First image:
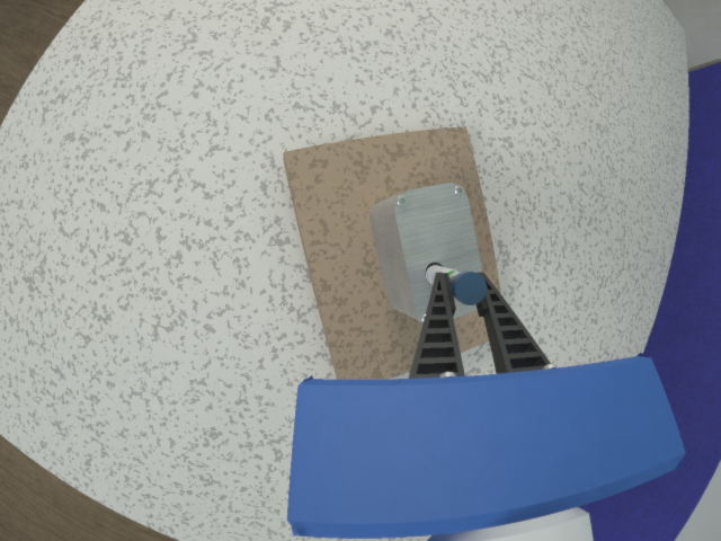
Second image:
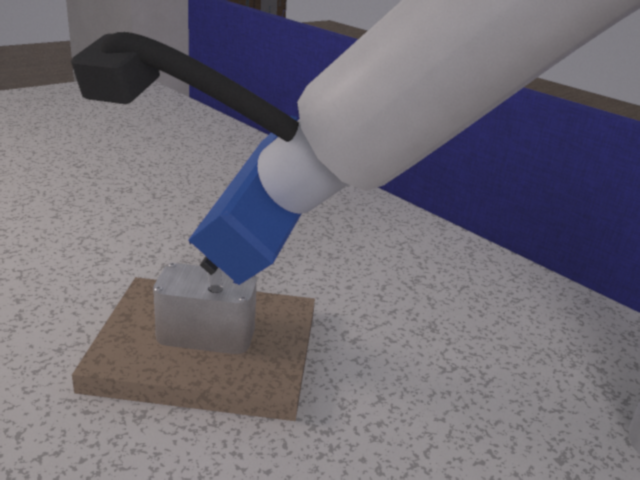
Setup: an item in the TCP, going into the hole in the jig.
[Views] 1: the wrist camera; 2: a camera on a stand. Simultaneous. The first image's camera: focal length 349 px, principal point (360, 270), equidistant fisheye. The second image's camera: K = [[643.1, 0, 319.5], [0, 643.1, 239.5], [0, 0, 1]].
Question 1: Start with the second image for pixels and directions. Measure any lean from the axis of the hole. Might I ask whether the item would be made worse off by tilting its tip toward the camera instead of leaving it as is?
No
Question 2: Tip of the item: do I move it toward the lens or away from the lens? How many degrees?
Toward the lens, 13°
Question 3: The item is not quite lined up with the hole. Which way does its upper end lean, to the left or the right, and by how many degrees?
To the left, 6°
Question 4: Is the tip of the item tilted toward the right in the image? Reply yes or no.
yes
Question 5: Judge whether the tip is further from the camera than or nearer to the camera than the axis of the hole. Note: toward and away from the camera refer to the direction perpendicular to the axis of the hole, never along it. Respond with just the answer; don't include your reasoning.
Nearer
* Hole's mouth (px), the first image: (434, 272)
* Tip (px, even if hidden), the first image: (434, 274)
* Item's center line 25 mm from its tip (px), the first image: (445, 278)
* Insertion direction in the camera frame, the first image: [-0.24, -0.06, 0.97]
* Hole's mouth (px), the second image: (215, 288)
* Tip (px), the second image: (216, 288)
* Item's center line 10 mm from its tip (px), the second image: (215, 279)
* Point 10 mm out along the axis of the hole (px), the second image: (215, 278)
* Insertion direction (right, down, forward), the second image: [-0.08, 0.88, 0.48]
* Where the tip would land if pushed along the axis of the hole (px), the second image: (216, 289)
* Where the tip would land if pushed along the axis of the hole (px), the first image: (433, 274)
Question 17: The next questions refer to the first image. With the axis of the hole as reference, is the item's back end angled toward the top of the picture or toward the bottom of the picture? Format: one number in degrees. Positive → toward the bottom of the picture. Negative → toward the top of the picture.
3
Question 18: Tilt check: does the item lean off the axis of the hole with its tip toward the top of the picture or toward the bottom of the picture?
Up
